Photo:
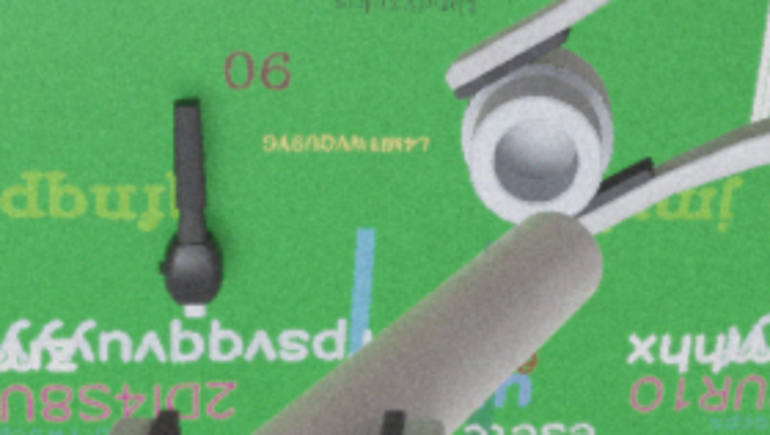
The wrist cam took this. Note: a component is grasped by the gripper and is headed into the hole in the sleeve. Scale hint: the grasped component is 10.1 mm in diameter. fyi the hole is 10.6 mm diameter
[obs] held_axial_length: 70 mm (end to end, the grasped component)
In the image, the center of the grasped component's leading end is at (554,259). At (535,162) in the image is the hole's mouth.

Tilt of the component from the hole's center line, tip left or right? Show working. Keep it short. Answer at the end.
Tip at (554,259)
30 mm back along its center line: (429,370)
If it were straight, that would be at (551,377)
The difference has a component of 123.4 px left
At about 11.85 px/mm, that's 123.4 / 11.85 = 10.4 mm
Its tail end leans asin(10.4 / 30) = 20° that way, so its tip points right
So: right

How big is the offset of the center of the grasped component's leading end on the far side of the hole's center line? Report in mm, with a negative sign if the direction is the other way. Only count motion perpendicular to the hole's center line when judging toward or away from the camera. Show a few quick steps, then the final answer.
Tip at (554,259), hole at (535,162)
Gap along the axis ≈ 45.0 mm
Pushed straight in, it lands at (557,139)
Its miss has a component of 23.7 px towards the camera
Scale that way ≈ 7.81 px/mm
Offset = 23.7 / 7.81 = 3.0 mm
So: -3.0

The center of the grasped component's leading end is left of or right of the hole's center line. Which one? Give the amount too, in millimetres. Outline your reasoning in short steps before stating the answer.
Tip at (554,259), hole at (535,162)
Gap along the axis ≈ 45.0 mm
Pushed straight in, it lands at (557,139)
Its miss has a component of 20.4 px right
Scale that way ≈ 8.07 px/mm
Offset = 20.4 / 8.07 = 2.5 mm
So: right, 2.5 mm

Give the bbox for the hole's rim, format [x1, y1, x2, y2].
[493, 121, 578, 203]

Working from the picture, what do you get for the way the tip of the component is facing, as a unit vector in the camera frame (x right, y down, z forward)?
[0.38, -0.17, 0.91]

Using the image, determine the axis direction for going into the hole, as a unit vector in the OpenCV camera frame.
[0.04, -0.18, 0.98]

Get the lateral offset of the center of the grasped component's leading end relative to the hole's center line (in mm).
4.0 mm
